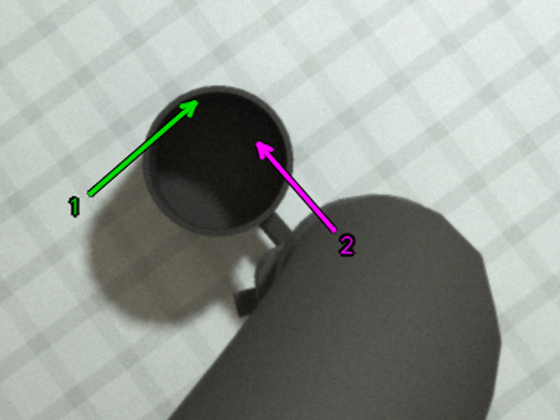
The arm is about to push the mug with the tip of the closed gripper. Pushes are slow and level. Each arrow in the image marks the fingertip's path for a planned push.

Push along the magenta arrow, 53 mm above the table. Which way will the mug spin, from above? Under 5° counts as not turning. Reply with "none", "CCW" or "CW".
CCW
